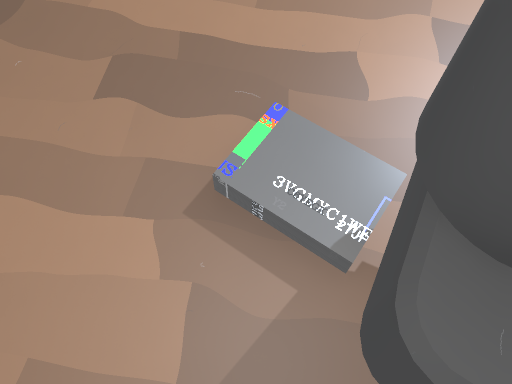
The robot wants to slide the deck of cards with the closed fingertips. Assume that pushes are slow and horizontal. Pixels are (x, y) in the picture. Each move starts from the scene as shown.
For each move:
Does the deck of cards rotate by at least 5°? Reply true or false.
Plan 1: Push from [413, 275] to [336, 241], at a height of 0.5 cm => true
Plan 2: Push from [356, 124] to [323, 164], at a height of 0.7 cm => false
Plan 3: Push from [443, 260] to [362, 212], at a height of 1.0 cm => false
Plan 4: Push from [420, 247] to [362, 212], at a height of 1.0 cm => false
